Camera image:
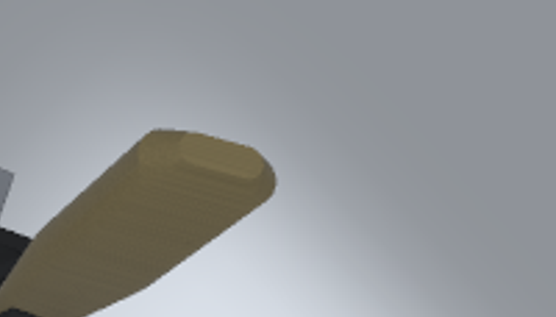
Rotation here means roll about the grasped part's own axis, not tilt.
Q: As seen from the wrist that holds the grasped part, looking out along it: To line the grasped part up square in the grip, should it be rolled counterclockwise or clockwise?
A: Counterclockwise
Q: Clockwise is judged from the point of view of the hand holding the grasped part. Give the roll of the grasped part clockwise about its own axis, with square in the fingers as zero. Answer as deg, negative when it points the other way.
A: 8.0
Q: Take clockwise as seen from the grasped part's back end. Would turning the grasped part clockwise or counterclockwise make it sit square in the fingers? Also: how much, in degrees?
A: Counterclockwise, 8.0°
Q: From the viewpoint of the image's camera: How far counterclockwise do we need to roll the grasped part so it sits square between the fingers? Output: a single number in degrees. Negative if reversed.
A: -8.0
